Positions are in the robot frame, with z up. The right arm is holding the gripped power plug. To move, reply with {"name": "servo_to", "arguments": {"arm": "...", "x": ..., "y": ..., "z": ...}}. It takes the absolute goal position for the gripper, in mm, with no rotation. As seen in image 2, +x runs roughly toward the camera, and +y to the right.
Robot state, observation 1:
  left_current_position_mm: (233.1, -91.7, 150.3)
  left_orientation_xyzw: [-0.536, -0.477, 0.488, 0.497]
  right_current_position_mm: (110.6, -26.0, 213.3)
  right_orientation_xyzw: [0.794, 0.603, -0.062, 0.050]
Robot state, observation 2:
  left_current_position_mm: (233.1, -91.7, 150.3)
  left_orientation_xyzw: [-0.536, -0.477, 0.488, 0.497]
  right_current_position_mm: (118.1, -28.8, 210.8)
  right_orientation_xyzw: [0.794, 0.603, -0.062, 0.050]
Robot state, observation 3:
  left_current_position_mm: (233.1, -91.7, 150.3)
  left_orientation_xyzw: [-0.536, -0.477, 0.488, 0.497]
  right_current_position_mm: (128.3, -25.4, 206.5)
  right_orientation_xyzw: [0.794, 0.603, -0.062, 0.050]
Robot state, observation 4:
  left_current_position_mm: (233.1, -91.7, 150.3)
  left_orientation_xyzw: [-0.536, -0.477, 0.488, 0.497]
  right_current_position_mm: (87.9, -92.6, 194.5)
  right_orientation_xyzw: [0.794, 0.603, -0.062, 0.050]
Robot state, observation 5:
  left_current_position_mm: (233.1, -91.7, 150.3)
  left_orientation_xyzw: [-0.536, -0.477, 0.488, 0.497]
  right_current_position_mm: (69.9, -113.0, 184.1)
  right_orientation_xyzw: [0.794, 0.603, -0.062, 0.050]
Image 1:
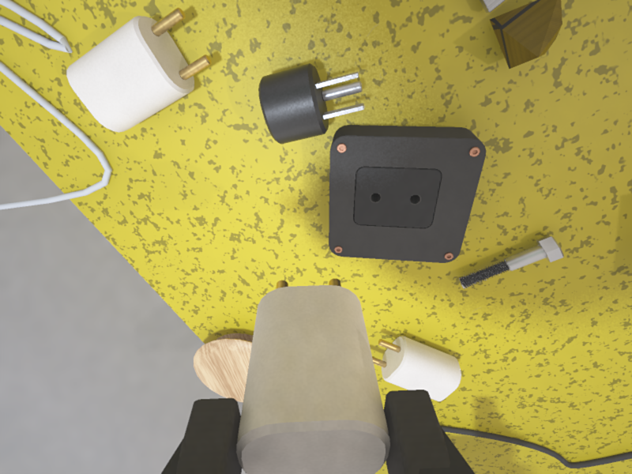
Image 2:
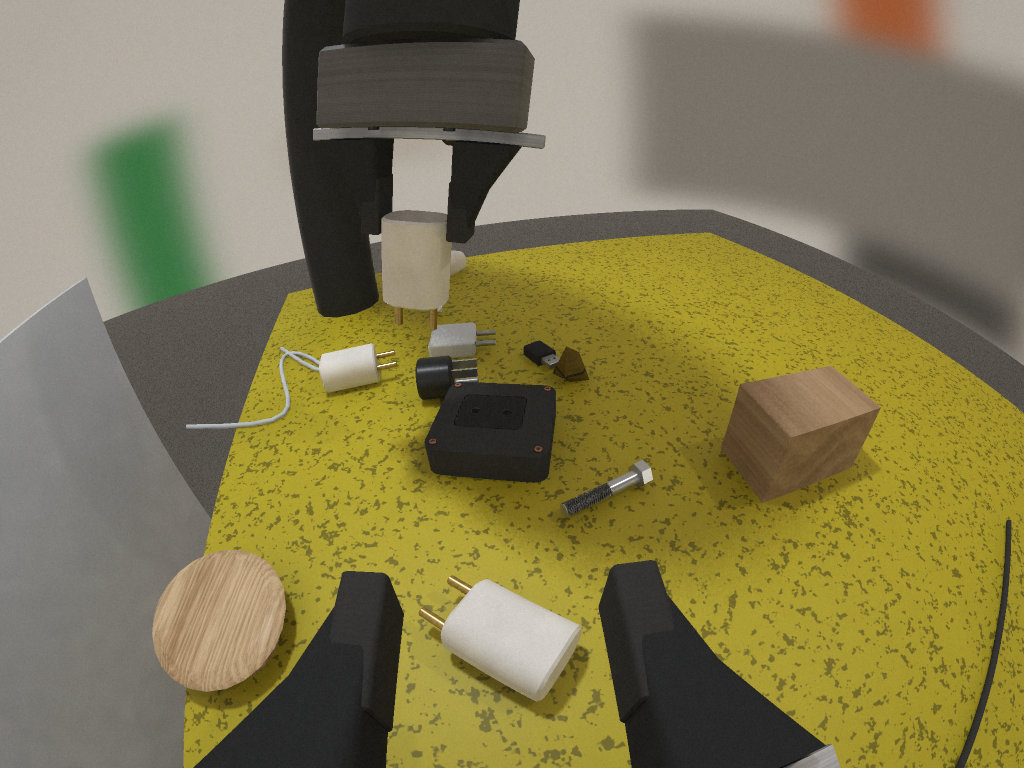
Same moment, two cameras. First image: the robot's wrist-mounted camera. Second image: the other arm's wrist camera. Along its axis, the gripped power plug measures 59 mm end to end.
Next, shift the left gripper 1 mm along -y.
{"name": "servo_to", "arguments": {"arm": "left", "x": 233.1, "y": -92.7, "z": 150.3}}

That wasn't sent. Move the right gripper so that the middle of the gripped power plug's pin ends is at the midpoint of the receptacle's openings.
{"name": "servo_to", "arguments": {"arm": "right", "x": 72.5, "y": -77.6, "z": 125.1}}
